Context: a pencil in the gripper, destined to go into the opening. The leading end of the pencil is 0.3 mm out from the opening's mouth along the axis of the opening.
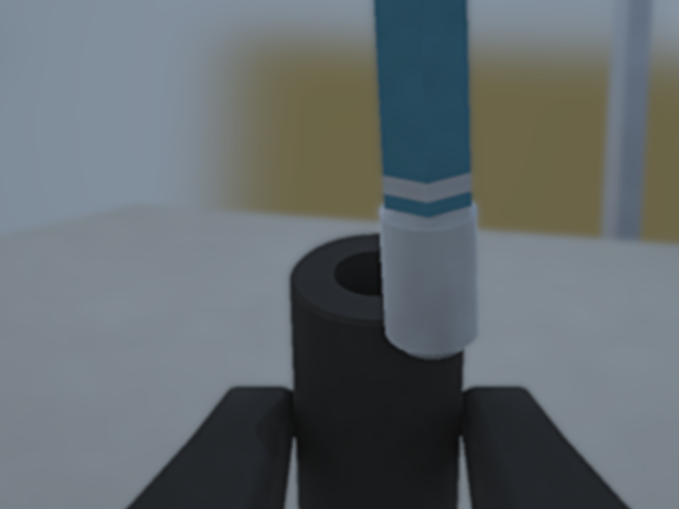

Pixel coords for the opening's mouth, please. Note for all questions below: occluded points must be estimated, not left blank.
[378, 272]
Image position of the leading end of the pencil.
[432, 339]
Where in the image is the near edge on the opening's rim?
[376, 296]
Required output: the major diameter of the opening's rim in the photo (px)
89 px
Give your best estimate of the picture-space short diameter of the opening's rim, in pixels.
45 px
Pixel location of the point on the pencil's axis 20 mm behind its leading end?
[423, 83]
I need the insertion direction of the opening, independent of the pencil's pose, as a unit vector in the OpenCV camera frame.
[0.00, 0.94, 0.35]
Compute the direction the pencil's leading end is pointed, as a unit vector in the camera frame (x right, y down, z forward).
[0.05, 0.95, 0.32]
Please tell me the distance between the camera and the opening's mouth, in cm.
8.1 cm
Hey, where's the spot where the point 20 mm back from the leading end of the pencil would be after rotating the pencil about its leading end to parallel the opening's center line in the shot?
[438, 86]
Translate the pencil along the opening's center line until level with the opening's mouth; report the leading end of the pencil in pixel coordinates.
[432, 343]
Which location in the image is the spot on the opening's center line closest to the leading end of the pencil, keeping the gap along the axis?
[378, 269]
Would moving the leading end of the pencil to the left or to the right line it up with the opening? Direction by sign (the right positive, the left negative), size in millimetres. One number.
-4
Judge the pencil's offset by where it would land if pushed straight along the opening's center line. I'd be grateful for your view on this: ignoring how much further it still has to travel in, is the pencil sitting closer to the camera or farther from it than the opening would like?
closer
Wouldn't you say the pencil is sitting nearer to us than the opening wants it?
Yes
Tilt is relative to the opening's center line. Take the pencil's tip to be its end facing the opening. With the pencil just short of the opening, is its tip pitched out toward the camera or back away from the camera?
Out toward the camera
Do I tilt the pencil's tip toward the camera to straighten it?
No.
